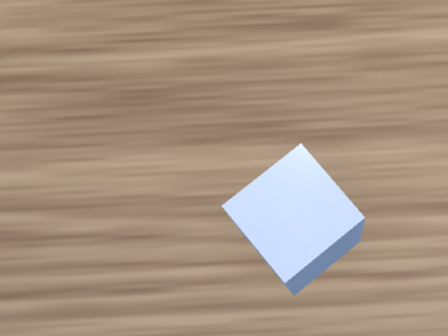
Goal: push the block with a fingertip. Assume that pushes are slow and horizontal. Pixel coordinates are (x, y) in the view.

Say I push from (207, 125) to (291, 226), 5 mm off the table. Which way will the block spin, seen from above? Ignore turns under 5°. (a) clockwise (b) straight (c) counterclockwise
b
